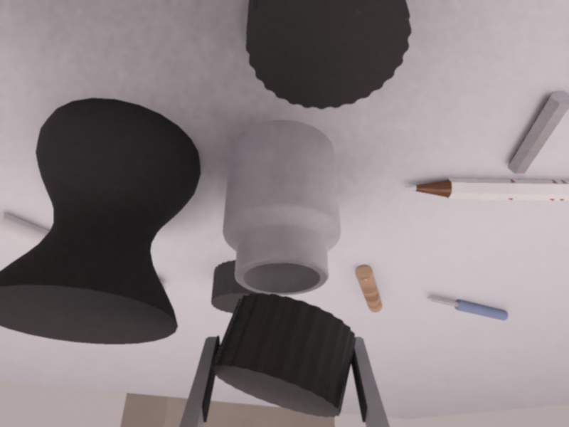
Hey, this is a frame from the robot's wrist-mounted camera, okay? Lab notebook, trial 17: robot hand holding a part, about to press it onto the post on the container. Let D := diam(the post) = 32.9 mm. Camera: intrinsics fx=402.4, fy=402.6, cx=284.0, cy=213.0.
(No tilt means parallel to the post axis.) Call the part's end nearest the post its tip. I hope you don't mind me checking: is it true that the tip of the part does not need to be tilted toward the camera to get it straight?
No

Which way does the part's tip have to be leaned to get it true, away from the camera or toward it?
Toward

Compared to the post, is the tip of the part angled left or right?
Right.

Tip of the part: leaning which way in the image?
Right

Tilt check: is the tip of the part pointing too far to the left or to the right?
right

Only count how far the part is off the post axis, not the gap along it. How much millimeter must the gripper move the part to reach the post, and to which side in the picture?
4.4 mm to the left
